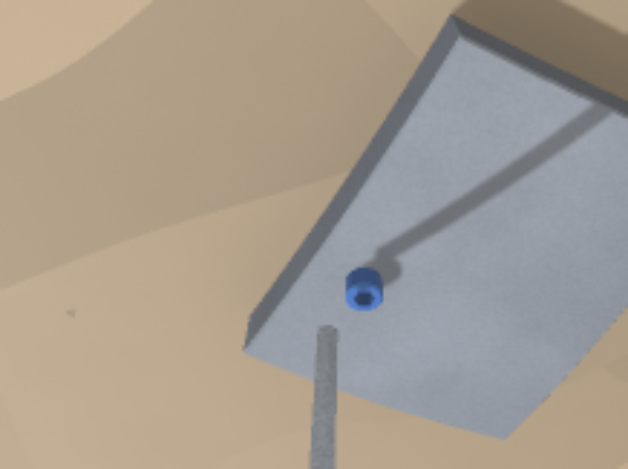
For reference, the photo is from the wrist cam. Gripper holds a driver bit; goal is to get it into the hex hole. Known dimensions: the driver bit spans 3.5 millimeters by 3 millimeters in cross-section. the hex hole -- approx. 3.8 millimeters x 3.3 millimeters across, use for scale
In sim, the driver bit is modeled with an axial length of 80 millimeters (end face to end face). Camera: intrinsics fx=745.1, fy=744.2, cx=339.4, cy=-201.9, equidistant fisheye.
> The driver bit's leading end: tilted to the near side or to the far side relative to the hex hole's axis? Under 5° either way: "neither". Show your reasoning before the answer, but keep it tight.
If it were straight, the driver bit would be seen about 41° from end-on
It's seen about 41° from end-on
Its rear end leans 41 - 41 = 0°
Answer: neither
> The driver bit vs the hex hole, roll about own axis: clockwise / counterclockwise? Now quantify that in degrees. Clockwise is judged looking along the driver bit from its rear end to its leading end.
Can't tell exactly from this view: somewhere between 1° clockwise and 44° counterclockwise. I'd look again from closer, or from another side.
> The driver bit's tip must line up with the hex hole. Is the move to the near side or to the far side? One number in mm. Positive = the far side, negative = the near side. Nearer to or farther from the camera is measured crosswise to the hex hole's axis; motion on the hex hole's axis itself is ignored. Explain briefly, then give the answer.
Leading end at (327, 331), hex hole at (364, 298)
Gap along the axis ≈ 8.0 mm
Pushed straight in, it lands at (328, 302)
Its miss has a component of 3.6 px to the far side
Scale that way ≈ 4.35 px/mm
Offset = 3.6 / 4.35 = 0.8 mm
Answer: -0.8
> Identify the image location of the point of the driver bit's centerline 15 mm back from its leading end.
(325, 393)
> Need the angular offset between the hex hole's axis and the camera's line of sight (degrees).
38
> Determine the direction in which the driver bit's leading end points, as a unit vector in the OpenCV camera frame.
[0.01, 0.01, 1.00]
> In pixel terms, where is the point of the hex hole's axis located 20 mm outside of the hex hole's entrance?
(366, 376)
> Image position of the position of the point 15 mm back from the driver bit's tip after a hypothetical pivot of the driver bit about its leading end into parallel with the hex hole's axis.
(325, 393)
